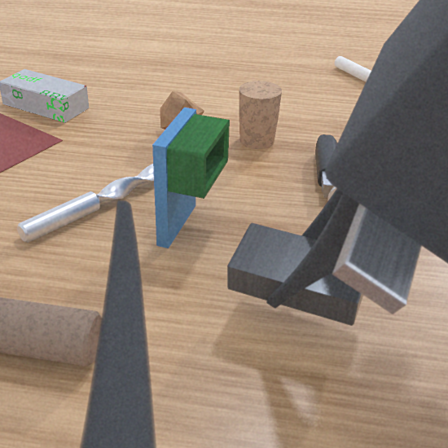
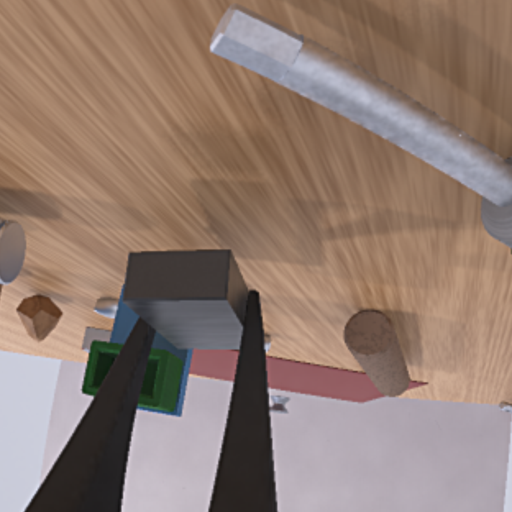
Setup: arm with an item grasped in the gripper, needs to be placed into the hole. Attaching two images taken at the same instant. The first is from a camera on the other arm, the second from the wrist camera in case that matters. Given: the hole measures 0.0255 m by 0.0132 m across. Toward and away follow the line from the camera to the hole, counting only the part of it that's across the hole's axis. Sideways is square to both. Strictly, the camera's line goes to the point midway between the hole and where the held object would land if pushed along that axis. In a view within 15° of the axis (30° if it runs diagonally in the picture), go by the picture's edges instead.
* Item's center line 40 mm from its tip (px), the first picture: x=345, y=284
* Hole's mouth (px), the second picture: x=123, y=372
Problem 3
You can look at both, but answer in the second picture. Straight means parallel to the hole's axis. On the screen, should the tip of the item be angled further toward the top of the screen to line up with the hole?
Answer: Yes
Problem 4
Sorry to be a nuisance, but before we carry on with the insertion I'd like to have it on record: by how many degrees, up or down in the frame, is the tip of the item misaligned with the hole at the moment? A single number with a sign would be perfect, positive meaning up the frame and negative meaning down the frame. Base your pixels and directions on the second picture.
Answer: -2°
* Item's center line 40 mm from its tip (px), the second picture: x=182, y=284
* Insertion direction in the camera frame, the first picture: [-0.94, -0.21, 0.27]
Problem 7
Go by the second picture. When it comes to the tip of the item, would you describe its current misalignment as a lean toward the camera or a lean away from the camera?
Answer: Away
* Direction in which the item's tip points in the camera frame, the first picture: [-0.92, -0.25, 0.31]
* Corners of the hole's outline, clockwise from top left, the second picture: x=98, y=350, x=158, y=359, x=151, y=395, x=90, y=384
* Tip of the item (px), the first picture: x=238, y=255
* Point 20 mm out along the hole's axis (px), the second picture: x=97, y=360
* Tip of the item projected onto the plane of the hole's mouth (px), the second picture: x=235, y=347
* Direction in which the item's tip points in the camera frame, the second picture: [0.00, 0.29, 0.96]
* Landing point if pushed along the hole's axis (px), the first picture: x=182, y=242
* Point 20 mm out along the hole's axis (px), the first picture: x=264, y=166
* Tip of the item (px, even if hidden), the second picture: x=217, y=330
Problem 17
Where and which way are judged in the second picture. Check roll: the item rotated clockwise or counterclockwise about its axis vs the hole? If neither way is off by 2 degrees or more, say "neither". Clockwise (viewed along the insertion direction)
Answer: Counterclockwise
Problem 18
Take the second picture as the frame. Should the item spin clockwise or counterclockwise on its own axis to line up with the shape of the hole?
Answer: Clockwise
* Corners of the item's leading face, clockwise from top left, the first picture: x=249, y=224, x=249, y=244, x=227, y=286, x=227, y=266
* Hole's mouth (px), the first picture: x=216, y=158
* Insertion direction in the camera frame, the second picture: [0.07, 0.28, 0.96]
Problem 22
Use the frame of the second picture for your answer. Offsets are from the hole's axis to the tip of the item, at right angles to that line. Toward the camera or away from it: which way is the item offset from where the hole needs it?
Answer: Toward
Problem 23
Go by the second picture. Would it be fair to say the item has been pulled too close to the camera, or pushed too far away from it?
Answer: pulled
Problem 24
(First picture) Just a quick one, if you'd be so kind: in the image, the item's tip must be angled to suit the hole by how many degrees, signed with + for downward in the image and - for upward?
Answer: +3°
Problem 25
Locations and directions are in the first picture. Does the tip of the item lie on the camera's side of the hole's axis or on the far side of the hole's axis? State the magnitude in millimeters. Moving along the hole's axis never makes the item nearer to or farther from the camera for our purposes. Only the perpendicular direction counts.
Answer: Camera's side, 25.0 mm
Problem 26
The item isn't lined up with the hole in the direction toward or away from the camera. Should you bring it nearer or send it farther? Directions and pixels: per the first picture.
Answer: Farther
